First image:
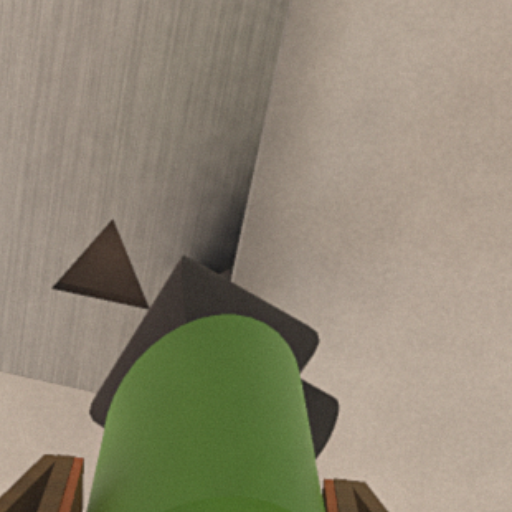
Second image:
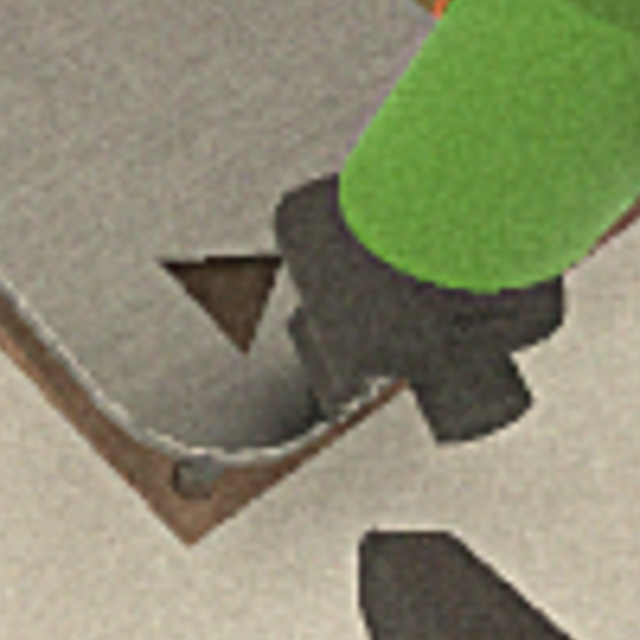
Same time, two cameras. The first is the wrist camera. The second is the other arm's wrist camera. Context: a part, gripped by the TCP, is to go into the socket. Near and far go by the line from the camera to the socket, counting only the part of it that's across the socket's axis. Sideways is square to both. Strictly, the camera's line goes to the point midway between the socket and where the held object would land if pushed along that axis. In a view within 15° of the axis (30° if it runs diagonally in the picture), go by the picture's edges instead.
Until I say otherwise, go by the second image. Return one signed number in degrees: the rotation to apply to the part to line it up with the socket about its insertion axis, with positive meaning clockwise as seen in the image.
-20

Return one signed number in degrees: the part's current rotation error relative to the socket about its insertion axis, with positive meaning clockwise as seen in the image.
20

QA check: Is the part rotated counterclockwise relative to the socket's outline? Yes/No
No

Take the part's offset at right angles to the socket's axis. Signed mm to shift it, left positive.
13.9 mm

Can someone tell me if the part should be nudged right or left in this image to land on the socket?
It should be nudged left.

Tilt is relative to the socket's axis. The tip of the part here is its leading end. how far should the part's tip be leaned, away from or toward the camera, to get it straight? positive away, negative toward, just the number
+3°

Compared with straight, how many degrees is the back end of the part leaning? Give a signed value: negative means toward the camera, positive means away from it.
+3°

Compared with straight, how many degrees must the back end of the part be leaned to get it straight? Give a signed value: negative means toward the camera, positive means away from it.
-3°

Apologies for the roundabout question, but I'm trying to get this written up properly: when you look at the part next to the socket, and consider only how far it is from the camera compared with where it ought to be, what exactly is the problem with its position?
It's too close to the camera

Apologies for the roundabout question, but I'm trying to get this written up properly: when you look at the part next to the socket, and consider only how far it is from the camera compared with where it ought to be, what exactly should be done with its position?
Move it farther from the camera

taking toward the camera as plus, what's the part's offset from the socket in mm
+6.8 mm

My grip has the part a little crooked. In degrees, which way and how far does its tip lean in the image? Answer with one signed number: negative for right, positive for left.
6°

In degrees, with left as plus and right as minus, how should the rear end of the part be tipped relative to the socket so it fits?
+6°
